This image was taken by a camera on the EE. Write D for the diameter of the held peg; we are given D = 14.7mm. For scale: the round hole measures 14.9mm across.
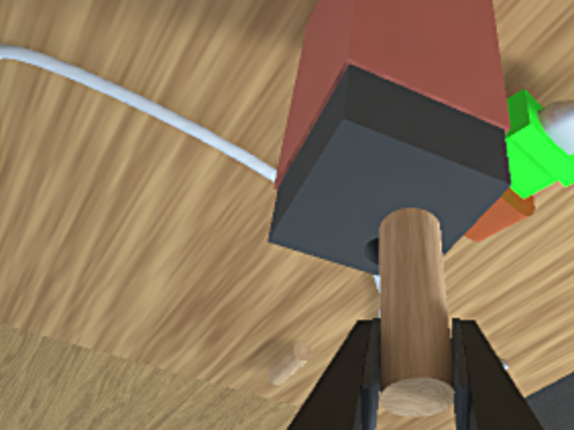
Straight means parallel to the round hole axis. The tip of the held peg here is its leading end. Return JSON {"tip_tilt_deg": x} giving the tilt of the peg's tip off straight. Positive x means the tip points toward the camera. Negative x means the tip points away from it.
{"tip_tilt_deg": -5}

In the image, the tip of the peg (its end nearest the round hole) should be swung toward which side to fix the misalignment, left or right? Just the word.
right

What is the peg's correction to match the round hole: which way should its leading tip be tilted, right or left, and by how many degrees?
Right, 2 degrees

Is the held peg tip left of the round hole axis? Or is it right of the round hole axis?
right

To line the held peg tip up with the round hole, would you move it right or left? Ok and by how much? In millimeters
left, 5.8 mm

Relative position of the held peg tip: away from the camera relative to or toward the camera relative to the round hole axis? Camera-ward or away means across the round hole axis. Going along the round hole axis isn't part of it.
toward

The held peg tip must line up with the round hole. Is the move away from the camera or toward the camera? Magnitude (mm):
away, 36.0 mm

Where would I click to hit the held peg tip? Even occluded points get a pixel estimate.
(409, 229)

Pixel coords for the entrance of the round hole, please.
(388, 251)

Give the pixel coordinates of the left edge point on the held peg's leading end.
(380, 229)

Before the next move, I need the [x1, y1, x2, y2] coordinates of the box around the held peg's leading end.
[380, 208, 439, 249]

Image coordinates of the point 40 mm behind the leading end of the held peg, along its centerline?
(416, 375)

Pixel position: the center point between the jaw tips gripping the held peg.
(416, 346)

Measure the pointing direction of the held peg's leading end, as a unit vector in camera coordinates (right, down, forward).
[-0.05, -0.67, 0.74]

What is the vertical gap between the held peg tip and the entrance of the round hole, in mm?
19.9 mm

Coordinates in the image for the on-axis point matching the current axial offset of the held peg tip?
(385, 308)

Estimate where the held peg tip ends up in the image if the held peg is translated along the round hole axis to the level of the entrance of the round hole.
(410, 170)
